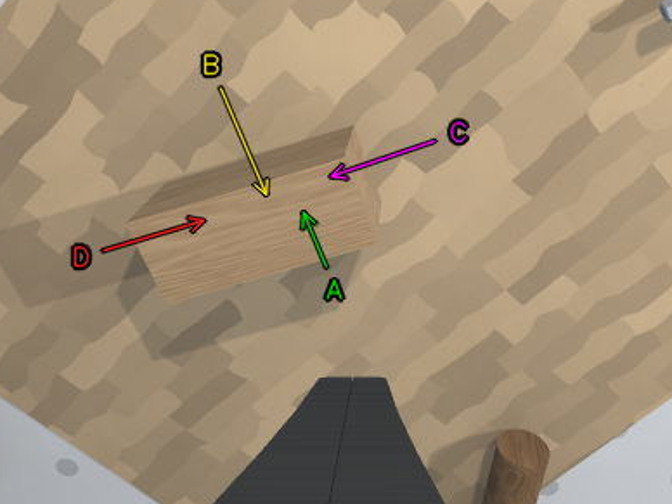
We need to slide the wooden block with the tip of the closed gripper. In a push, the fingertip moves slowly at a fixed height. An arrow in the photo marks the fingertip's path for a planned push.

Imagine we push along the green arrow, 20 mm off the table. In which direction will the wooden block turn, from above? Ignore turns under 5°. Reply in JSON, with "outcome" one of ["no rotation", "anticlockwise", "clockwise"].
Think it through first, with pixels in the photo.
The push goes from [326, 267] to [303, 213].
In the photo, it goes mostly up.
The center of mass is at [263, 211].
The push's line passes right of the center of mass.
Pushing up, right of the center of mass, turns it counterclockwise.
Answer: {"outcome": "anticlockwise"}
